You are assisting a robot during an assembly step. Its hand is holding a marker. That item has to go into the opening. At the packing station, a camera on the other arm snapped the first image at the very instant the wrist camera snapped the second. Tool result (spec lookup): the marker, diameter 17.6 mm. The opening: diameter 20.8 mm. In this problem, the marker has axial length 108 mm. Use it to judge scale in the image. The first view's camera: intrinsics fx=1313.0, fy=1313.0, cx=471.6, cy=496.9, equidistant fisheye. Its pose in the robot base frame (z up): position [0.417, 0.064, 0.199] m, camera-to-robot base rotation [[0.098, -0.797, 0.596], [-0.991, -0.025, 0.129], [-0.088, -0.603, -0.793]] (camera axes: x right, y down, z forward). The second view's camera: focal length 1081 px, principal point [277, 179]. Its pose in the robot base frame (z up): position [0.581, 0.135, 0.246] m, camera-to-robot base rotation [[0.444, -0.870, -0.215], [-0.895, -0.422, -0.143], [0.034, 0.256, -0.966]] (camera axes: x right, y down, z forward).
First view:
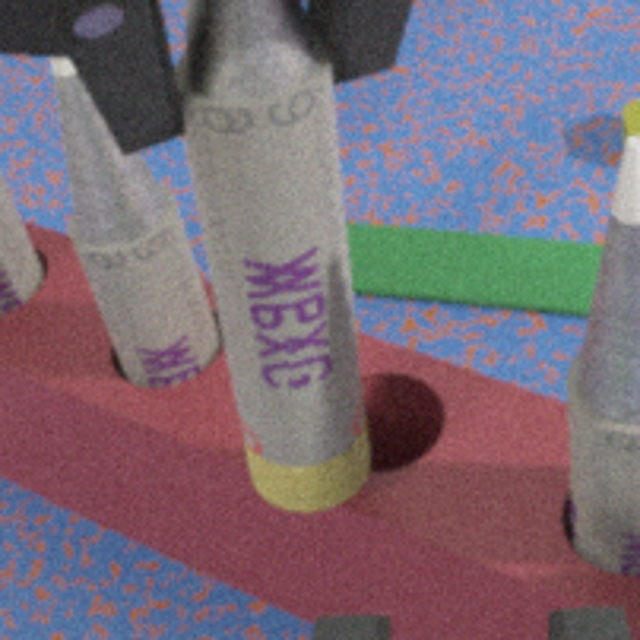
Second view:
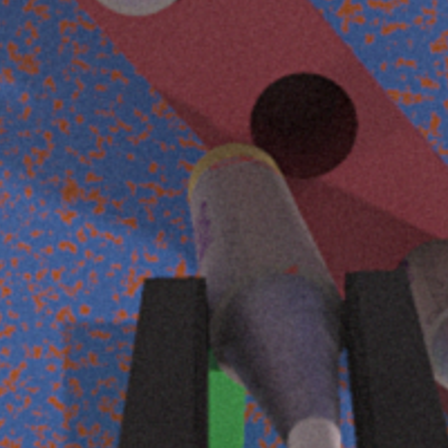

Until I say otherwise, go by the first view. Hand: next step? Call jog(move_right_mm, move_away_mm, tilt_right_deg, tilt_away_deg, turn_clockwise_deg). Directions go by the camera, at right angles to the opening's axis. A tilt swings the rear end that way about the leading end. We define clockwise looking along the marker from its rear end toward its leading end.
jog(11.9, 11.6, -5, -1, 0)
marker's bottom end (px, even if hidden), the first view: [311, 469]
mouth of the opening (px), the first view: [379, 421]
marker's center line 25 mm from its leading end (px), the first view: [291, 347]
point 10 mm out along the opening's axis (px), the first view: [370, 378]
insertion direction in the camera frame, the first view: [0.09, 0.60, 0.79]
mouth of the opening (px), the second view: [303, 126]
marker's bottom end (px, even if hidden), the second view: [235, 188]
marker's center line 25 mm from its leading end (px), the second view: [247, 227]
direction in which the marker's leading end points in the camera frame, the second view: [-0.12, -0.25, 0.96]
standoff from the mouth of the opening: 6.7 mm
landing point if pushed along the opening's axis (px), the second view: [235, 178]
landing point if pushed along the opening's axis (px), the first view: [319, 496]
